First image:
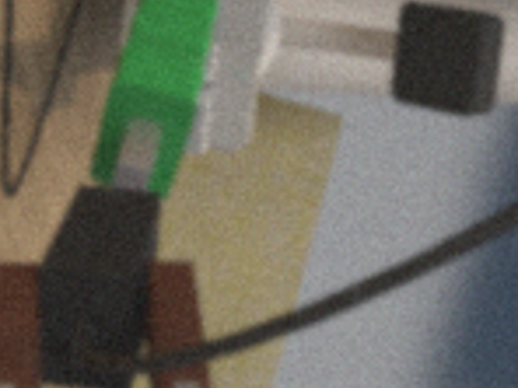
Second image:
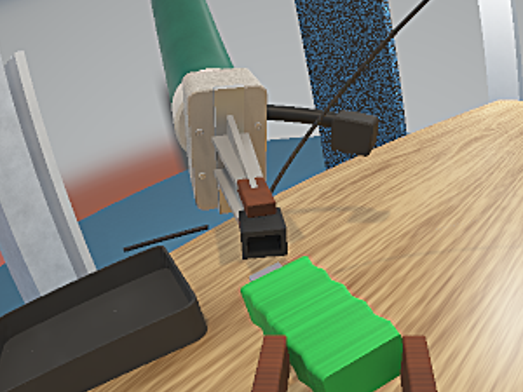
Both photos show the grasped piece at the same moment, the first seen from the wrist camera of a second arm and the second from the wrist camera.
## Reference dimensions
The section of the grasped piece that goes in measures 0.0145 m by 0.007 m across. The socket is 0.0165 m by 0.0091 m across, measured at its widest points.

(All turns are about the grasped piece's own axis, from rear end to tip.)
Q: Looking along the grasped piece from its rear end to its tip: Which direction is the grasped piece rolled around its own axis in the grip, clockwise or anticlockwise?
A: Anticlockwise
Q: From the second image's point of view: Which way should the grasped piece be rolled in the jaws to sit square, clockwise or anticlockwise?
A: Clockwise
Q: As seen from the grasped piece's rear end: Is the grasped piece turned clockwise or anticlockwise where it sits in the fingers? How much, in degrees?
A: Anticlockwise, 11°
